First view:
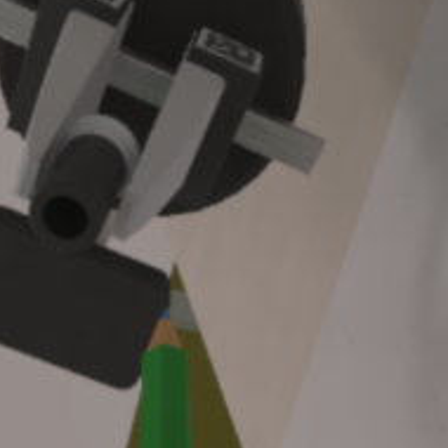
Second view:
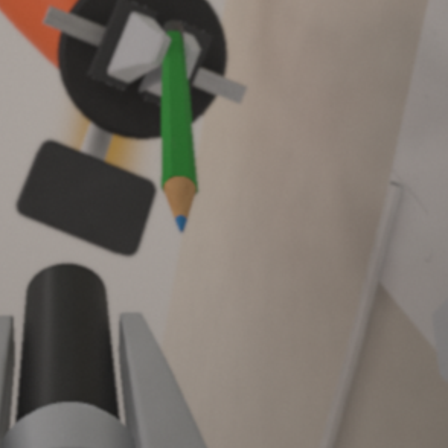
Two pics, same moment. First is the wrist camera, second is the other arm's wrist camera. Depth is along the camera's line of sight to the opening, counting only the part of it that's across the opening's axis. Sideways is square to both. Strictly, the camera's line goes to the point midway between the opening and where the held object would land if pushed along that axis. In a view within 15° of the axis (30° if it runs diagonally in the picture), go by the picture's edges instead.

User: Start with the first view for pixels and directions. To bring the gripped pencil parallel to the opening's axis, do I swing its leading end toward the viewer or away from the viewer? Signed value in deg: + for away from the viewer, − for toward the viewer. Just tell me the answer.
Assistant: 3

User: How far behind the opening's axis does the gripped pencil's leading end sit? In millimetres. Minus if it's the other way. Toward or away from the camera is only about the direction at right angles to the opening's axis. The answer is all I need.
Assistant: 1.6
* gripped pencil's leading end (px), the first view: (165, 311)
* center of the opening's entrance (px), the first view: (65, 217)
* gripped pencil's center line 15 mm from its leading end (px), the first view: (165, 373)
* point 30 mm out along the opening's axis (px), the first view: (14, 308)
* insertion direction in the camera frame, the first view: [0.13, -0.60, 0.79]
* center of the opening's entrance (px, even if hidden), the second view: (66, 294)
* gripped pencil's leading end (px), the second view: (181, 231)
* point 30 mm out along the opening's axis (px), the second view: (65, 186)
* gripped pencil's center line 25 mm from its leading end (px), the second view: (178, 154)
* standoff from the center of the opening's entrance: 12.6 mm
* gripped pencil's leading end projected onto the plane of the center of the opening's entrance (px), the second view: (198, 282)
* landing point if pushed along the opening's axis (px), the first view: (175, 274)
